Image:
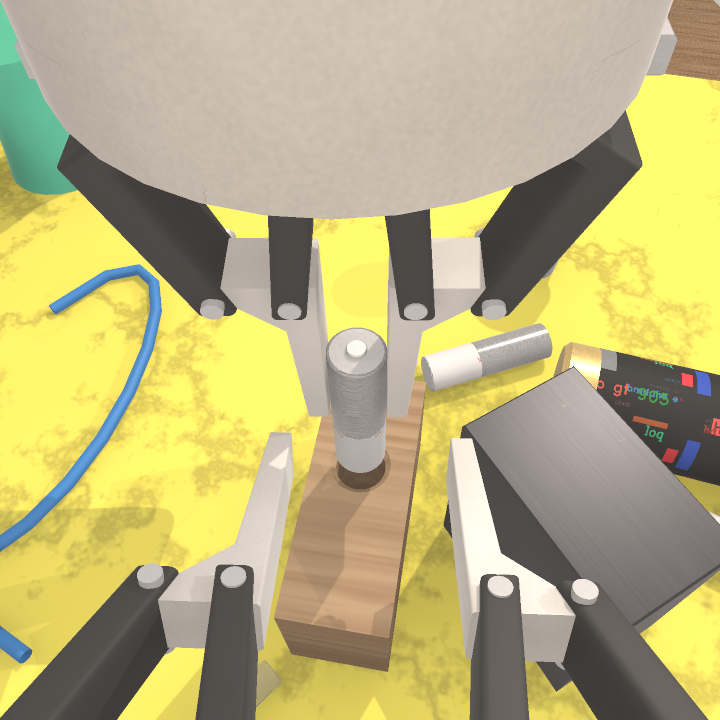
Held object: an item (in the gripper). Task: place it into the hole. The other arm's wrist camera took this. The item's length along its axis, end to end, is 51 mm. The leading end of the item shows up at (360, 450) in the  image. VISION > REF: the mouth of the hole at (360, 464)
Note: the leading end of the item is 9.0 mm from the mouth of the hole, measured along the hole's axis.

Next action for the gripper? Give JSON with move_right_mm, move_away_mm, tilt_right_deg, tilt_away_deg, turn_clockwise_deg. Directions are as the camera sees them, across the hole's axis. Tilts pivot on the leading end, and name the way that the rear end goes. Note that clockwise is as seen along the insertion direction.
{"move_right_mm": -0.2, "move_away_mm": 0.2, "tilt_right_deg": 0, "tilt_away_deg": 0, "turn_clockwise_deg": 0}
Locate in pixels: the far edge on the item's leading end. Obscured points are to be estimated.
(359, 429)
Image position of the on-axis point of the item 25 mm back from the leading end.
(358, 406)
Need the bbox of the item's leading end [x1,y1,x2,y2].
[335, 429, 385, 473]
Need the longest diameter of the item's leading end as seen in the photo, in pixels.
49
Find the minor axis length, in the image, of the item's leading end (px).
44
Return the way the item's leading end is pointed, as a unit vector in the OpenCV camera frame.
[0.02, 0.57, 0.82]
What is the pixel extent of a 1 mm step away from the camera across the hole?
3.0
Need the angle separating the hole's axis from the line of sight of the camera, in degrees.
26
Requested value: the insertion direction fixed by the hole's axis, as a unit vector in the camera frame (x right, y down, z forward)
[0.03, 0.57, 0.82]
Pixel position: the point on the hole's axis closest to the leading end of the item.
(359, 450)
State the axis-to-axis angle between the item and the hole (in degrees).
0
